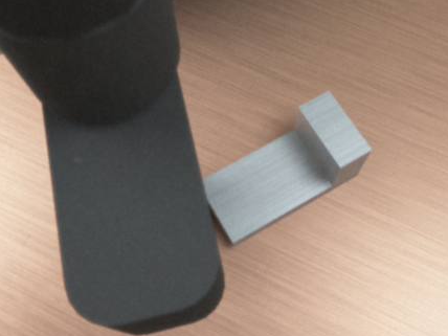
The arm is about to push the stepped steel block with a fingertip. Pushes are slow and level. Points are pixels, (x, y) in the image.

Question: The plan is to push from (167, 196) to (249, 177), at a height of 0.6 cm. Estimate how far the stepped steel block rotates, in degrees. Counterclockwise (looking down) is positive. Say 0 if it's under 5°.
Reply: 0
